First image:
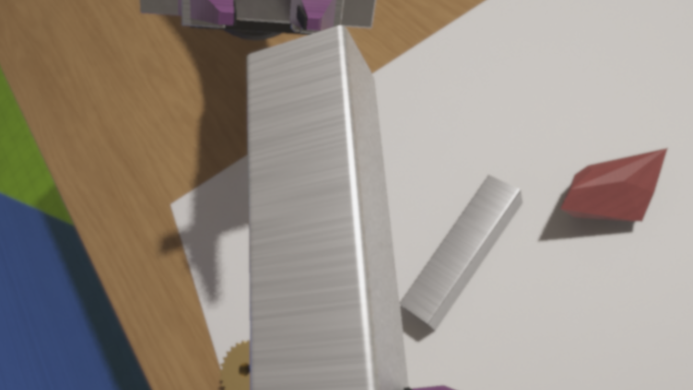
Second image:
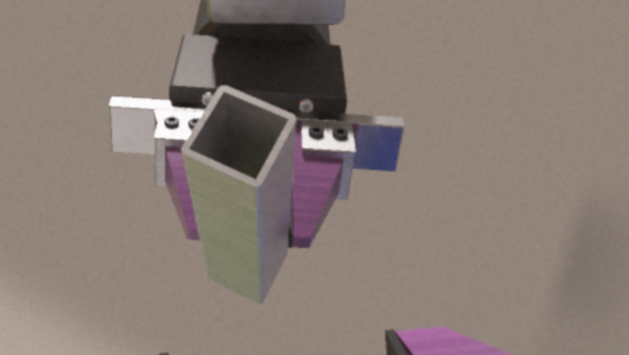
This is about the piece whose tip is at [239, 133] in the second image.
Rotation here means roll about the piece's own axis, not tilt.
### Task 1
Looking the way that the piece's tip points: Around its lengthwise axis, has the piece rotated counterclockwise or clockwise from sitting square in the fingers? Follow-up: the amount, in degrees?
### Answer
23° counterclockwise
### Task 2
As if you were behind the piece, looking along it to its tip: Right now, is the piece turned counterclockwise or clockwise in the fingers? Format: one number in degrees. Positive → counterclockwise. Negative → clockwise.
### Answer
23
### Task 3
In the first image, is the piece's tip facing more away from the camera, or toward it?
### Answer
away
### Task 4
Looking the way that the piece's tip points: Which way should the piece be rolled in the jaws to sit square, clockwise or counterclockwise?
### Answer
clockwise
